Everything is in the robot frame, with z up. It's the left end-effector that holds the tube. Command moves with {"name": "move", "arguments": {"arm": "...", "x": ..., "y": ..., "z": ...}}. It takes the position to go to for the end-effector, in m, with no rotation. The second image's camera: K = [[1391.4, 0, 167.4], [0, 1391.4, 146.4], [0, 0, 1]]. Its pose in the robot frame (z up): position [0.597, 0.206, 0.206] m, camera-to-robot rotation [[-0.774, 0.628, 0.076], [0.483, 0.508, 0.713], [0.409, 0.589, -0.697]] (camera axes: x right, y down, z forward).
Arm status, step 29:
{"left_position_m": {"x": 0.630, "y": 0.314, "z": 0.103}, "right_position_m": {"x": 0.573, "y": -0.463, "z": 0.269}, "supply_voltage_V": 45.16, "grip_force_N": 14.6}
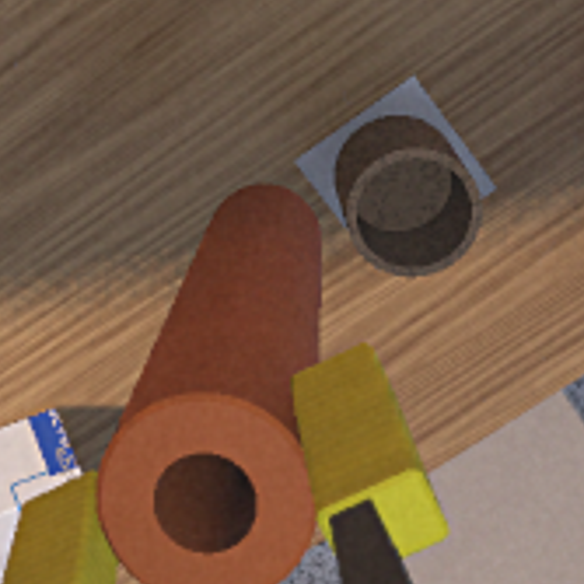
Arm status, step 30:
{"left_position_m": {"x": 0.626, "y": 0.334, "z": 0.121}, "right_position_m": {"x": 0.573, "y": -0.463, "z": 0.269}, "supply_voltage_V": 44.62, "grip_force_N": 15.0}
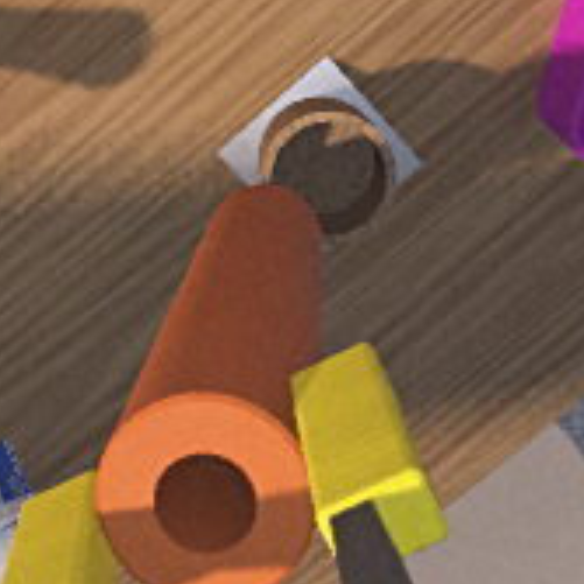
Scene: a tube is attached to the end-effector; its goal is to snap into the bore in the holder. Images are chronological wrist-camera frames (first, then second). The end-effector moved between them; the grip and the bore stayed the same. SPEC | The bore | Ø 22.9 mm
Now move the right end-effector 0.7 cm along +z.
{"name": "move", "arguments": {"arm": "right", "x": 0.573, "y": -0.463, "z": 0.276}}
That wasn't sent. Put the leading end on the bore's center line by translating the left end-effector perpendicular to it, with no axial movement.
{"name": "move", "arguments": {"arm": "left", "x": 0.608, "y": 0.332, "z": 0.121}}
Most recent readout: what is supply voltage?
44.62 V
